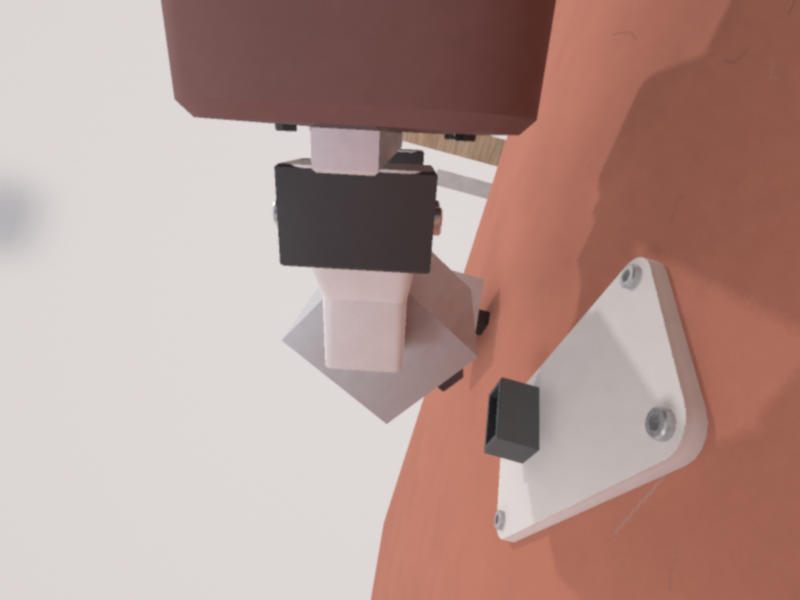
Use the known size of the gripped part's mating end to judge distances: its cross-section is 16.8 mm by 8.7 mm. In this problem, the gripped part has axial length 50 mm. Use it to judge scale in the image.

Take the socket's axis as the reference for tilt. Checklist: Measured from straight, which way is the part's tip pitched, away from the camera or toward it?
The tip is pitched 20.4° away from the camera.
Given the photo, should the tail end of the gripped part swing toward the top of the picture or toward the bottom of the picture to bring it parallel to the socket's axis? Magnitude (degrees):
Down, 22.9°
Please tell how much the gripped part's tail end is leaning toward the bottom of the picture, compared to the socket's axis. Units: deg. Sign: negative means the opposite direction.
-22.9
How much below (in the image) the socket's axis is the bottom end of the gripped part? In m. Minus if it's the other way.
-0.0105
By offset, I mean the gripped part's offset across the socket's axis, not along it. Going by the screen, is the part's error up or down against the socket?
The error is up on the screen.
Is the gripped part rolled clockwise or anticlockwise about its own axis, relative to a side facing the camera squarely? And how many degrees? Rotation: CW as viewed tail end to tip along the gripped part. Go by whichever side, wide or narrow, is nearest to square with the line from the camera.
Clockwise, 26.1°
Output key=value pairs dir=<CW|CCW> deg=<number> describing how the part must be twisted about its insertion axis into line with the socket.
dir=CW deg=23.5
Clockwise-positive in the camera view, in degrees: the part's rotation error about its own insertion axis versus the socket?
-23.5°
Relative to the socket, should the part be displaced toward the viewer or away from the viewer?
Toward the viewer
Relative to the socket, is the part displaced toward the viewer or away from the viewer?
Away from the viewer
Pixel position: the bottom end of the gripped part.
(453, 369)
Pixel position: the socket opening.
(492, 414)
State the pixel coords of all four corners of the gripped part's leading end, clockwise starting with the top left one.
(444, 362), (462, 349), (463, 377), (444, 391)
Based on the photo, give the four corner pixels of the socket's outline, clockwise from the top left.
(498, 384), (495, 434), (485, 445), (489, 396)
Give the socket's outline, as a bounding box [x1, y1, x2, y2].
[485, 384, 498, 445]
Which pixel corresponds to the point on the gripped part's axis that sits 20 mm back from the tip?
(410, 331)
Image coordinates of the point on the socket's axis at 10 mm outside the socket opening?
(461, 405)
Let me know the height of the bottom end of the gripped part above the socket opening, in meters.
0.0145 m
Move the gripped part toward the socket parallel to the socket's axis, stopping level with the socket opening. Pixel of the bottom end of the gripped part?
(495, 381)
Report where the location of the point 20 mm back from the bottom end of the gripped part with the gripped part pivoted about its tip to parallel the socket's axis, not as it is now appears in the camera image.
(395, 353)
